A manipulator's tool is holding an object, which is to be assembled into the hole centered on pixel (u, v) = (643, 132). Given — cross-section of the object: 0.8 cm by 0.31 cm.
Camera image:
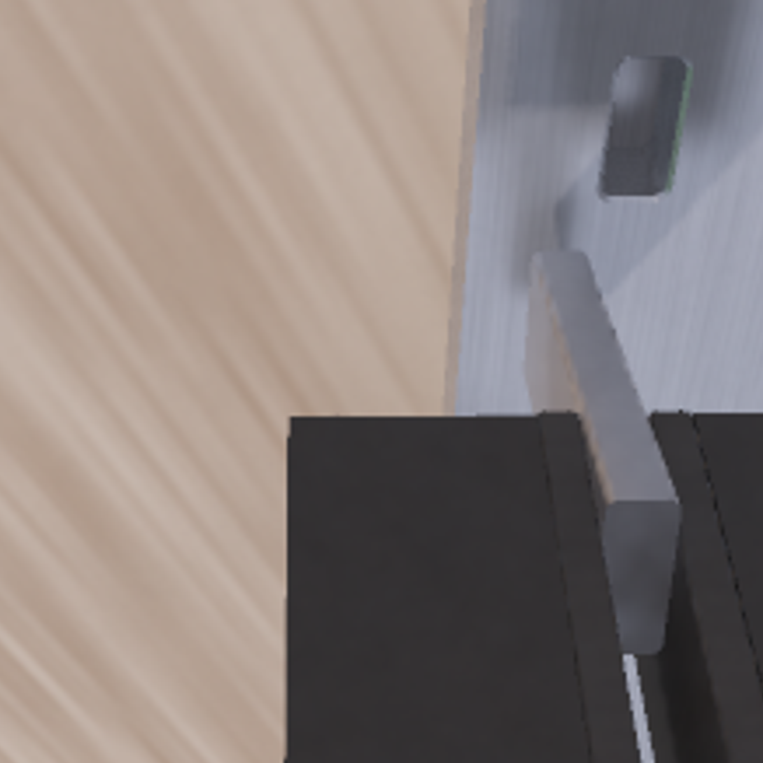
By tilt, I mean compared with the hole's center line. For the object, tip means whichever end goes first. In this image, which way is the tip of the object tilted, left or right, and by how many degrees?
Left, 3.8 degrees

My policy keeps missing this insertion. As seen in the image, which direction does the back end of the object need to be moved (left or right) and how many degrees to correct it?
Left, 3.8 degrees

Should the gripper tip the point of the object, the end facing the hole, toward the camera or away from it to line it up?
Toward the camera

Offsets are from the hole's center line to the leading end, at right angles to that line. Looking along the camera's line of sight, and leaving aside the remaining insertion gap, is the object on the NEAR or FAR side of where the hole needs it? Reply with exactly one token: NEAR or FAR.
FAR

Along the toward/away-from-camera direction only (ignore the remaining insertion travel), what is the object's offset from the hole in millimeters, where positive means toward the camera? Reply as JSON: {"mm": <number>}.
{"mm": -8.2}

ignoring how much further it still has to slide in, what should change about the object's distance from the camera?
make it closer

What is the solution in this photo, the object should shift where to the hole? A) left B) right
B

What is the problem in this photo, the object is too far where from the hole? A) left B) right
A

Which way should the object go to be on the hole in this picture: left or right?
right
